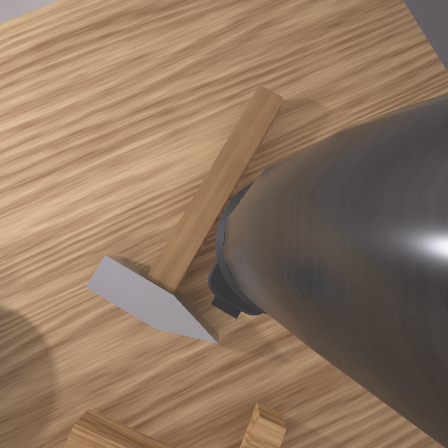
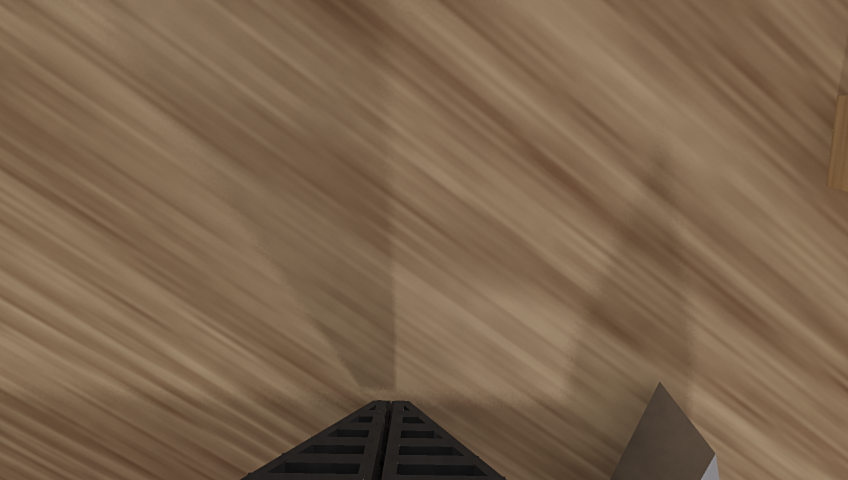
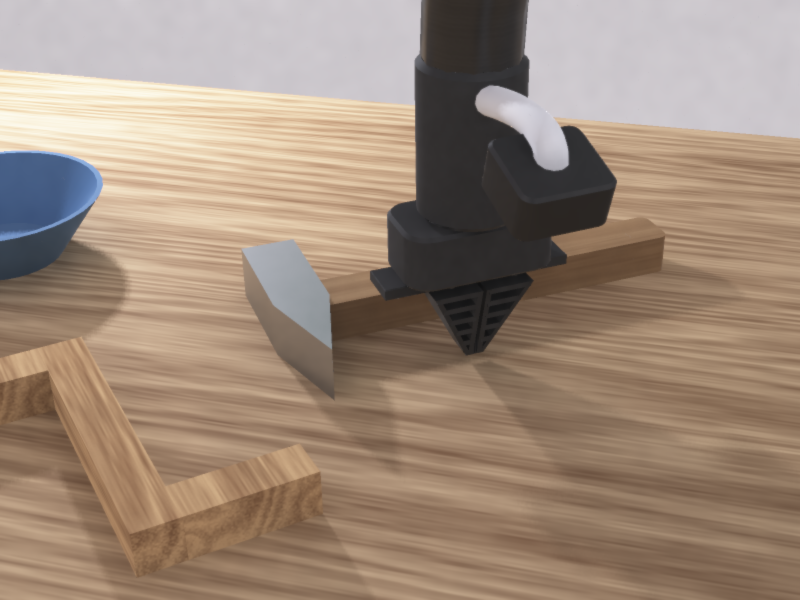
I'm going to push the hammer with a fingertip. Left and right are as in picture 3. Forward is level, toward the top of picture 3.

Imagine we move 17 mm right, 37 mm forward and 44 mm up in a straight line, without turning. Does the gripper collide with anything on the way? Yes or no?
No
